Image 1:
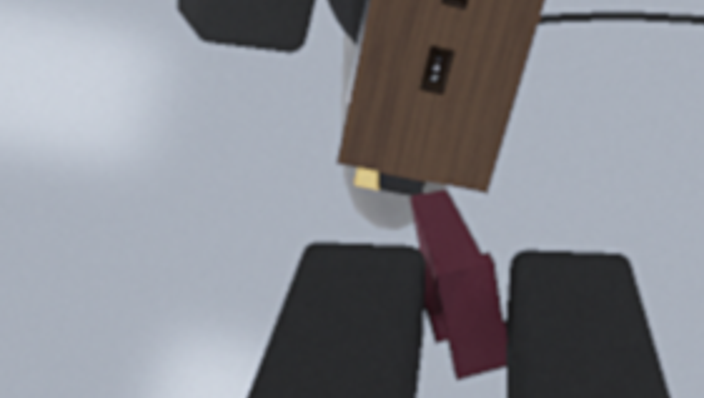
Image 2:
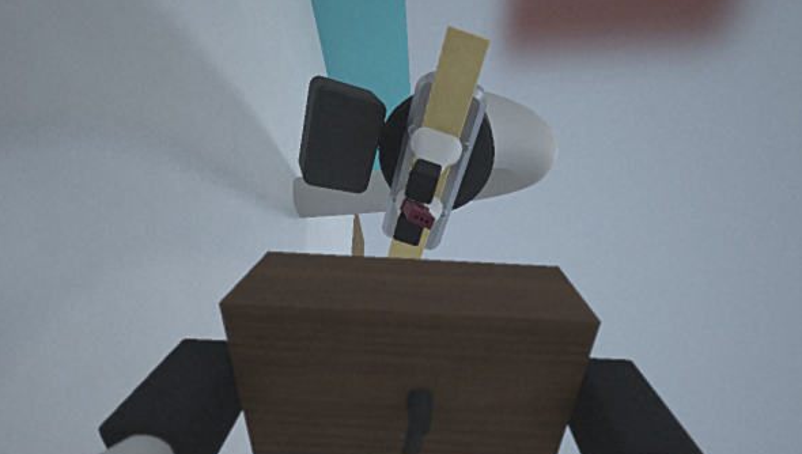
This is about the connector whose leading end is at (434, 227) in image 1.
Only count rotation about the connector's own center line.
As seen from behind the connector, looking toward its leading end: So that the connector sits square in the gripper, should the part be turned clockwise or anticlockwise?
Clockwise

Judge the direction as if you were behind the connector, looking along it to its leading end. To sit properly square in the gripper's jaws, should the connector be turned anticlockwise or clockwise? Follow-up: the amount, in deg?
11° clockwise

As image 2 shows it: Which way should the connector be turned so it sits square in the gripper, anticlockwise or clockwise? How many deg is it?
11° anticlockwise

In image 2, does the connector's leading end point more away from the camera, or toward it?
Toward
